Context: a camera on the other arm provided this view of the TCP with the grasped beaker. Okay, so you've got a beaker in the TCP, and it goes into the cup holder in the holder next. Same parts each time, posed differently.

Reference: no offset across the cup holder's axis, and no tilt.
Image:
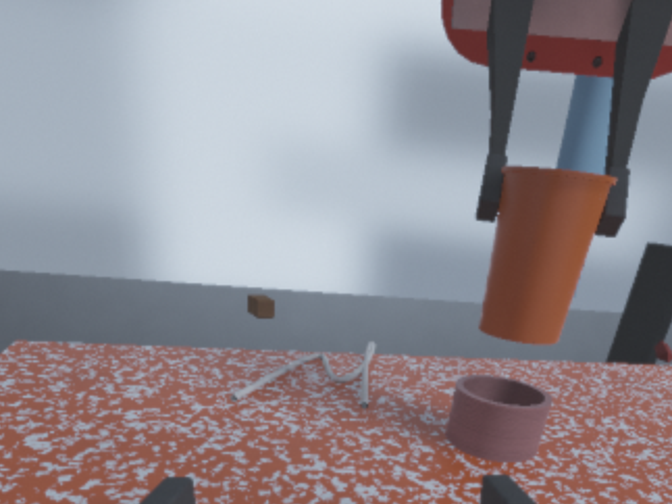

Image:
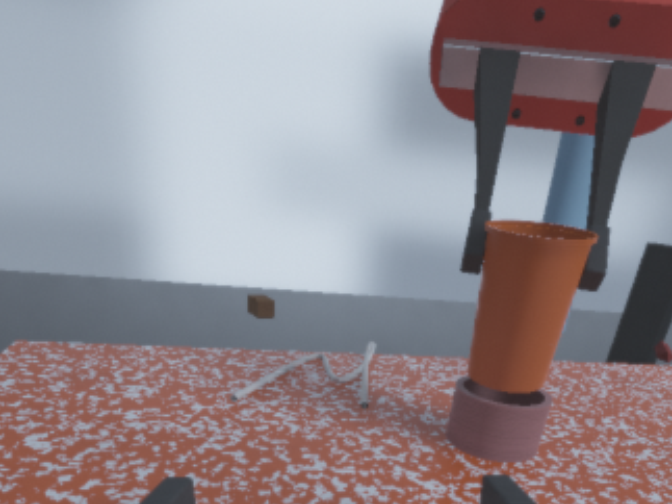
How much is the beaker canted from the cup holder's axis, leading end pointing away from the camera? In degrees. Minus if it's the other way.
+5.7
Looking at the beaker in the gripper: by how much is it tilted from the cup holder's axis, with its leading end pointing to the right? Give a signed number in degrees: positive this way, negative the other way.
+0.4
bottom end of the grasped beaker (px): [505, 376]

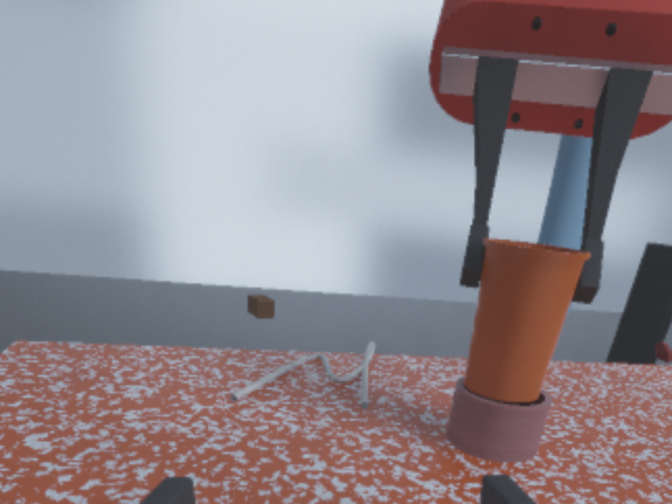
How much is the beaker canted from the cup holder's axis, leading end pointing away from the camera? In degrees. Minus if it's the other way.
0.0
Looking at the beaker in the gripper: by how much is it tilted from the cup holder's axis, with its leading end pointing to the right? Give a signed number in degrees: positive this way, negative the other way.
-0.1
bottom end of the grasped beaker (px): [500, 388]

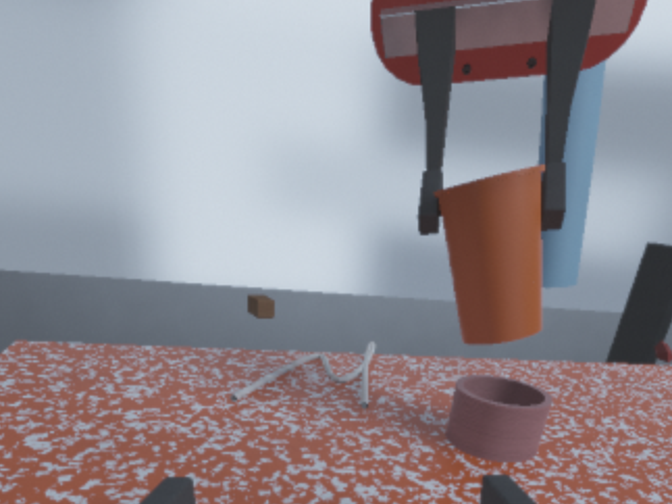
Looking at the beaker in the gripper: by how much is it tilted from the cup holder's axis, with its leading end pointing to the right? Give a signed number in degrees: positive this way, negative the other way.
+18.2
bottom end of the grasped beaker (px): [501, 333]

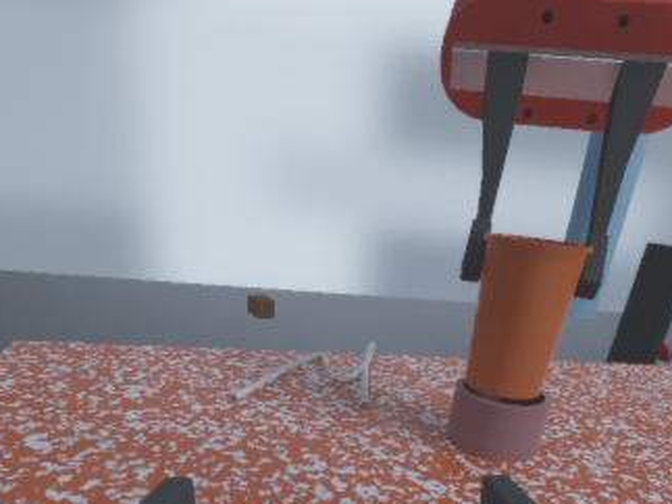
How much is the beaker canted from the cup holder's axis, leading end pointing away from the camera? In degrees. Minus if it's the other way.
0.0
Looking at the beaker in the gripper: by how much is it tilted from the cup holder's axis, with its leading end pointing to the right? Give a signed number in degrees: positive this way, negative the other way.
0.0
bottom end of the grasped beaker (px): [501, 385]

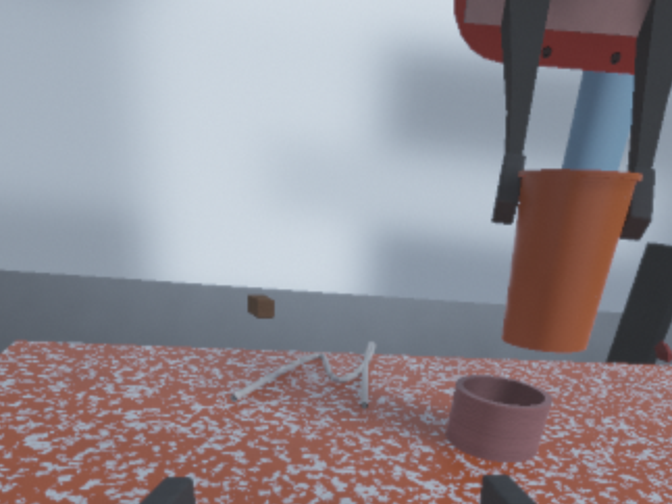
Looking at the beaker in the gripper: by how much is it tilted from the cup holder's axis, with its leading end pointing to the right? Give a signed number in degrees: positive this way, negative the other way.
+3.7
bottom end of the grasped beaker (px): [543, 342]

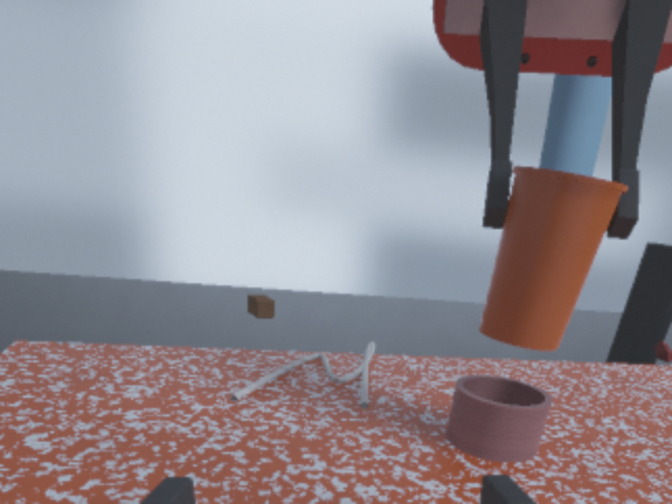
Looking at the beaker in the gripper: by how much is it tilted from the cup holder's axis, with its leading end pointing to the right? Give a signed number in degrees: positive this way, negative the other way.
-3.6
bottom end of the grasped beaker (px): [518, 338]

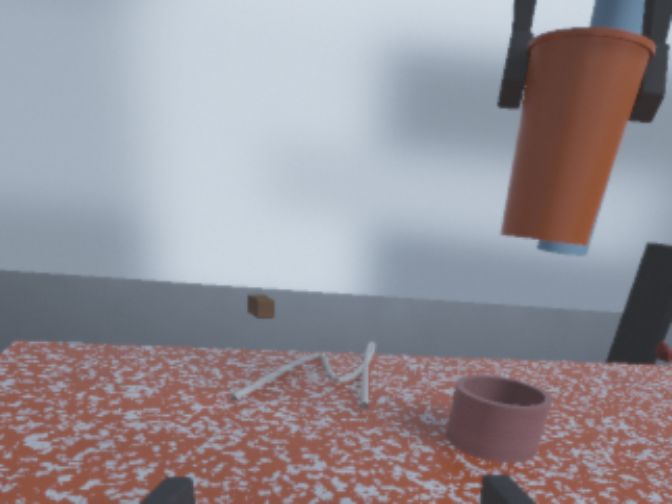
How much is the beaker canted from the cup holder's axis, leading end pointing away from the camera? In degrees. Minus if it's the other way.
-2.0
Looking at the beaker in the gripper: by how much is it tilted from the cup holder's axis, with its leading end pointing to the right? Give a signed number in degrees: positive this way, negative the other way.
+0.5
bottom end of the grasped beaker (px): [542, 240]
